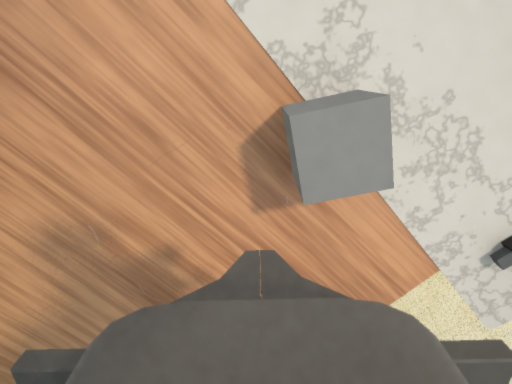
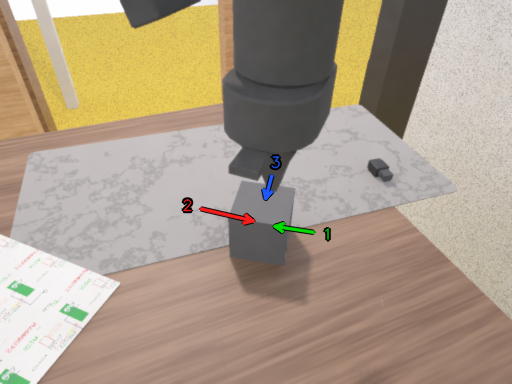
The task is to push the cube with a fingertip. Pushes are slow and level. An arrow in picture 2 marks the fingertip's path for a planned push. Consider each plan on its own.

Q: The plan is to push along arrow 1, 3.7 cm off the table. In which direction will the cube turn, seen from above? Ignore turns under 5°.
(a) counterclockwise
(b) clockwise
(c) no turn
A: b

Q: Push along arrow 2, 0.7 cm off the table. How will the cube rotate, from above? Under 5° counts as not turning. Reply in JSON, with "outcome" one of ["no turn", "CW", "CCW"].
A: {"outcome": "CW"}
